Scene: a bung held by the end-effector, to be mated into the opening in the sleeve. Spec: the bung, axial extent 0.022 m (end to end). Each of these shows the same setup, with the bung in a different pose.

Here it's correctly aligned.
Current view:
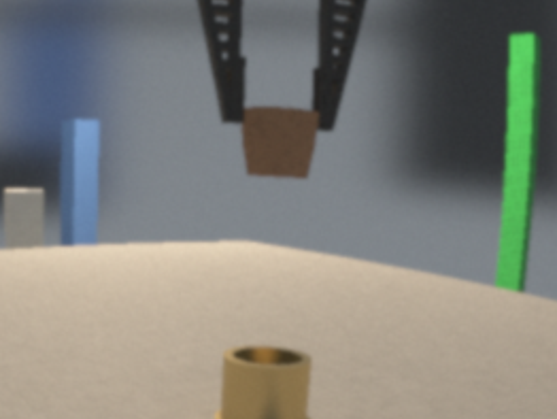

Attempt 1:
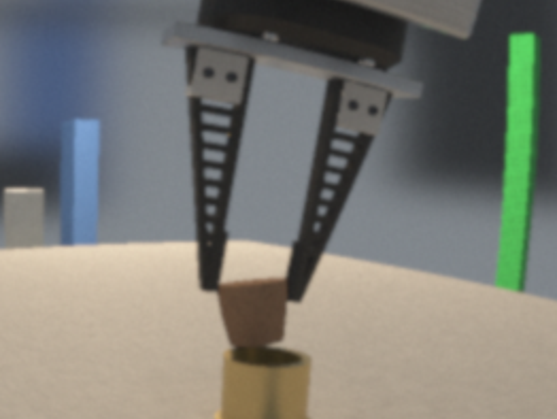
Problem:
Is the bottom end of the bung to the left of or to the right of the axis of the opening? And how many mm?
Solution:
Left, 4.2 mm
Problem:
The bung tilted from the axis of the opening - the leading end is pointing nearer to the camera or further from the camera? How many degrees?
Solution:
Nearer, 3°
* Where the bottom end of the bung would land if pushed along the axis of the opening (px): [256, 346]

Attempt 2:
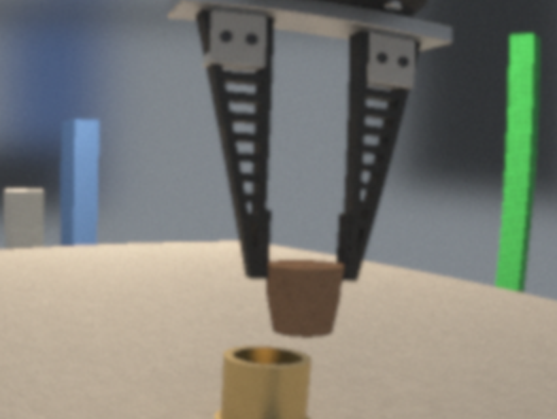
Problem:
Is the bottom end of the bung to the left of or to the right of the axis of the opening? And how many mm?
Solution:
Right, 11.3 mm
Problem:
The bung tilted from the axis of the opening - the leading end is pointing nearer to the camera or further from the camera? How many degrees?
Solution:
Further, 1°
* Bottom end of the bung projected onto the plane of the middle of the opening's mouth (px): [299, 365]

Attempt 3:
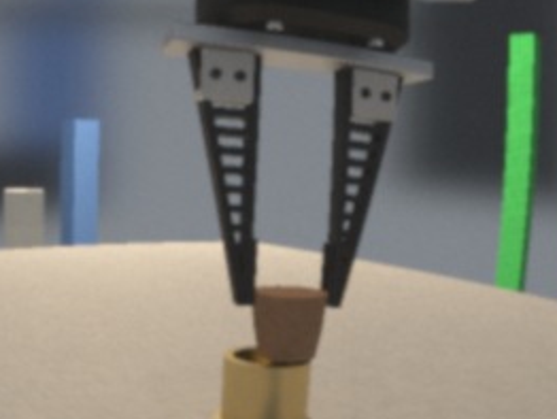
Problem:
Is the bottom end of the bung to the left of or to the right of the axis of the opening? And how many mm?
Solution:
Right, 6.6 mm
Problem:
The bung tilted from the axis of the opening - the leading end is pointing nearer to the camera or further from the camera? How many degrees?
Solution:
Further, 1°
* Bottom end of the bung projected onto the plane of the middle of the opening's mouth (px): [286, 358]

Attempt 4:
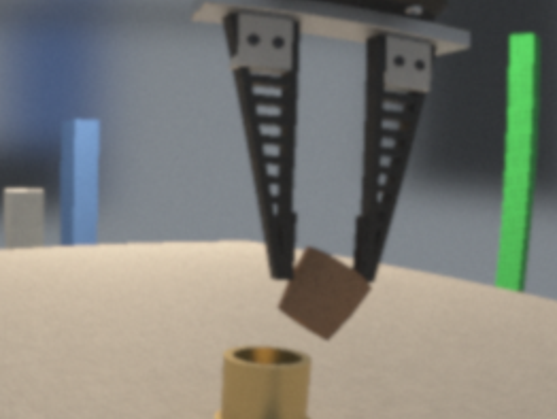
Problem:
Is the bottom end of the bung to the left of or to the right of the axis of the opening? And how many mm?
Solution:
Right, 11.2 mm
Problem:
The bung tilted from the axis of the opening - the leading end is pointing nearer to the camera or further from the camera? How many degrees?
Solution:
Nearer, 16°
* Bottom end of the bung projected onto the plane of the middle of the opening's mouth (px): [299, 366]

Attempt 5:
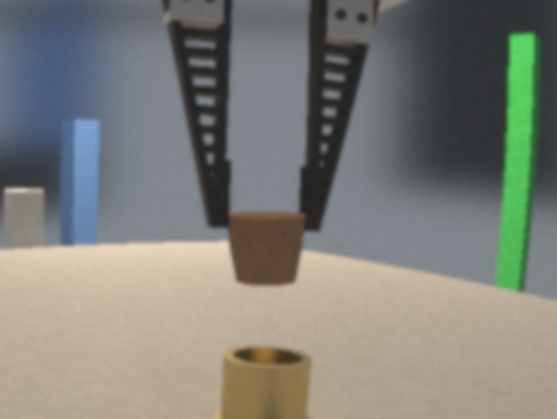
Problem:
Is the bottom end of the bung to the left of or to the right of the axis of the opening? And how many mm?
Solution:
Left, 2.1 mm
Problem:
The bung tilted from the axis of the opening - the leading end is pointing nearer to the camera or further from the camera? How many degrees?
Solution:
Further, 4°
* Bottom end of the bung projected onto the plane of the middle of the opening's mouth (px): [261, 358]

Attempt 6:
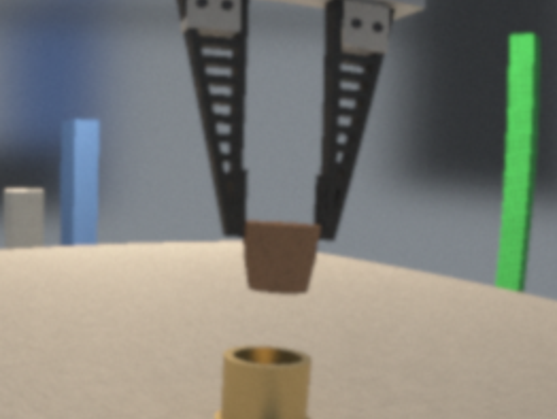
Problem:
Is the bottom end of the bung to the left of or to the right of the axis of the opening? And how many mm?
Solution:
Right, 2.1 mm
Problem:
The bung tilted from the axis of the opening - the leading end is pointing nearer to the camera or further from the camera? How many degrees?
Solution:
0°
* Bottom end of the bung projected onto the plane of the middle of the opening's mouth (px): [273, 359]

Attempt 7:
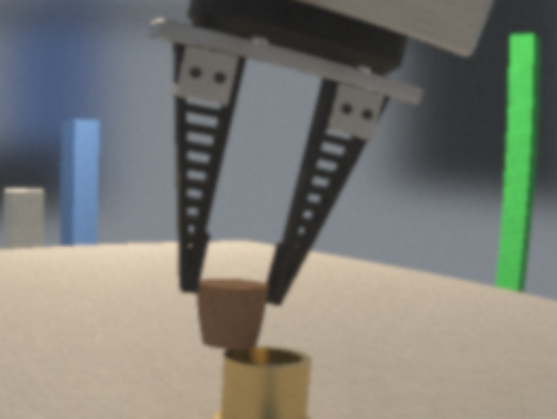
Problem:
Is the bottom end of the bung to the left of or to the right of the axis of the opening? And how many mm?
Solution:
Left, 13.9 mm
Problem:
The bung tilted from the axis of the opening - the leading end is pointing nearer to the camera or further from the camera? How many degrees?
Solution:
0°
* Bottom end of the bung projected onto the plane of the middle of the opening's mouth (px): [229, 346]
